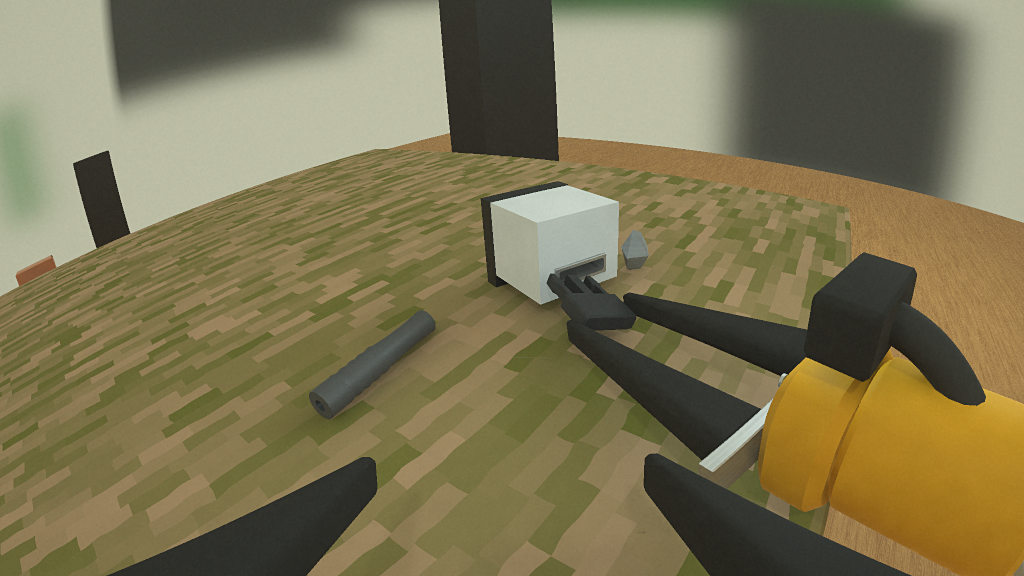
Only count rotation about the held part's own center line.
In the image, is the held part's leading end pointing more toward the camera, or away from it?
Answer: away
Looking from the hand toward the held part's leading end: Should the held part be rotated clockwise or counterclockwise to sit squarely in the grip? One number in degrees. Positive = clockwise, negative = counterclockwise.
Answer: -21
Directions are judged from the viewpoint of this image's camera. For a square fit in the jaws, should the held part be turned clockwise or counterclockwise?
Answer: counterclockwise
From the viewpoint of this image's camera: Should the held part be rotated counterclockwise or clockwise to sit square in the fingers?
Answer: counterclockwise
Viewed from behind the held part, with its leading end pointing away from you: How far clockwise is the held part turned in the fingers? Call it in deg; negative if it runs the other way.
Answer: 21
